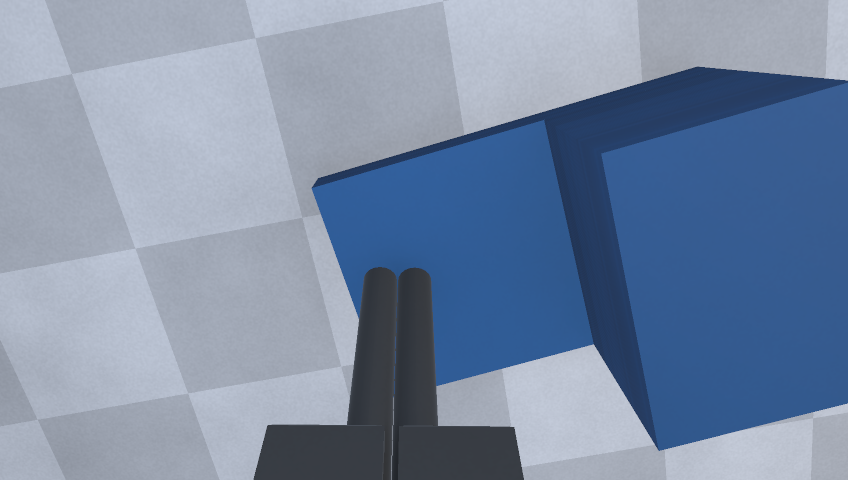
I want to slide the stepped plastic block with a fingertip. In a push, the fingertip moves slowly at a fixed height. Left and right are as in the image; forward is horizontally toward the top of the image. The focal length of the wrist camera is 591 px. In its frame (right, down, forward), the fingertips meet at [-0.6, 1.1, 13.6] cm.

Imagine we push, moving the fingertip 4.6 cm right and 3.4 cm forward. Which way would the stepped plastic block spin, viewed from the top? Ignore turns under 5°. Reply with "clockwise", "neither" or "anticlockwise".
clockwise

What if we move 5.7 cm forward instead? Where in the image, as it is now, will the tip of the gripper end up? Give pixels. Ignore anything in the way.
[393, 28]
